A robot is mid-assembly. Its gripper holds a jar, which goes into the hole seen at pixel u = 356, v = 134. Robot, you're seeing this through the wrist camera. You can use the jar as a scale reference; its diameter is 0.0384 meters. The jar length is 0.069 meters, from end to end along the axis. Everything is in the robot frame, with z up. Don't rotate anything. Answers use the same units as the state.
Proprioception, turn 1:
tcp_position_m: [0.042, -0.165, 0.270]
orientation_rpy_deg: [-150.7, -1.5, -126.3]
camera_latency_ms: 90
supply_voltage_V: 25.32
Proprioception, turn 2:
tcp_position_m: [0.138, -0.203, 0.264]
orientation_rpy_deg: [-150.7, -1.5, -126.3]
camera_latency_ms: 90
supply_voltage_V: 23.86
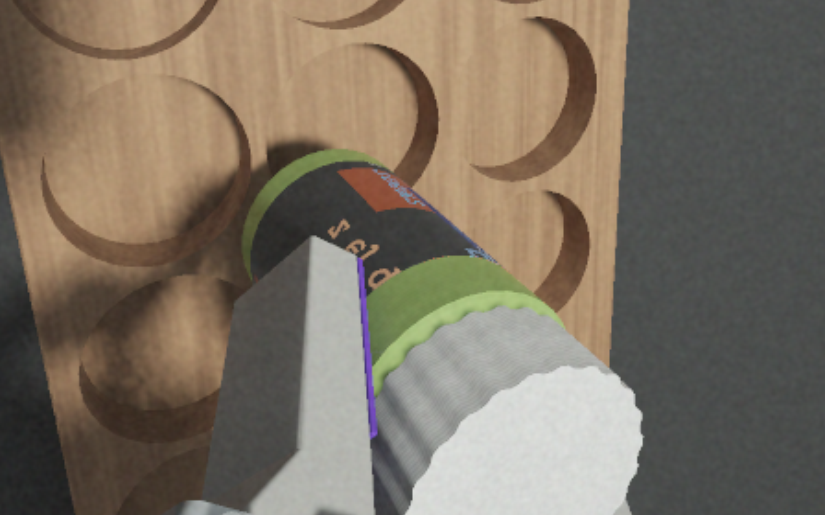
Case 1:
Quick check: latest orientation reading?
[-150.7, -1.5, -126.3]
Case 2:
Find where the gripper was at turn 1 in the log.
[0.042, -0.165, 0.270]
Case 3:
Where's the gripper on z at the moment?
0.264 m
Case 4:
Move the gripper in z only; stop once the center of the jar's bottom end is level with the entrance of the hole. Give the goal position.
[0.138, -0.203, 0.254]
